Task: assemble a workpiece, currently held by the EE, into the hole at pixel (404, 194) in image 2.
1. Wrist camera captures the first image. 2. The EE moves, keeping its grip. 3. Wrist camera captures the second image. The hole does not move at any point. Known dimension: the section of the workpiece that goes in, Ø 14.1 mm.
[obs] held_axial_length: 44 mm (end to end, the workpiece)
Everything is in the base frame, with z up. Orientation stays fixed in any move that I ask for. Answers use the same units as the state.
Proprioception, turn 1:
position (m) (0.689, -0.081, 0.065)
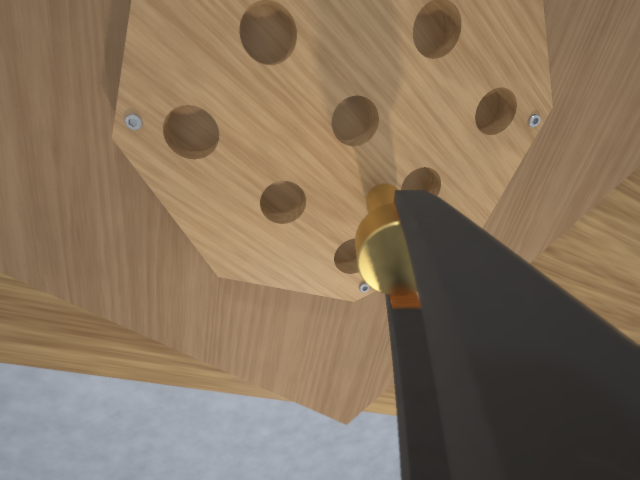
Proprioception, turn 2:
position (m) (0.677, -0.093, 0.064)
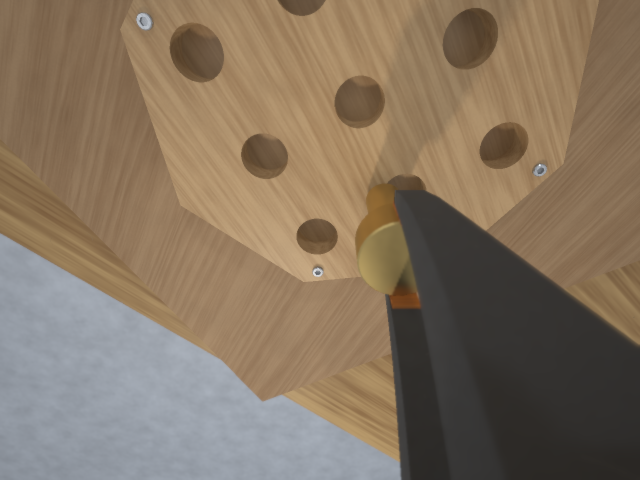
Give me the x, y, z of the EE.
(0.677, -0.093, 0.064)

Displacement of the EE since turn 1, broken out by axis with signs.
(-0.012, -0.012, -0.001)

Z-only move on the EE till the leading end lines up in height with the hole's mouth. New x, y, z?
(0.677, -0.093, 0.062)

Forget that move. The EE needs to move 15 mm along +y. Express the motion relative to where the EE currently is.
(0.000, 0.015, 0.000)
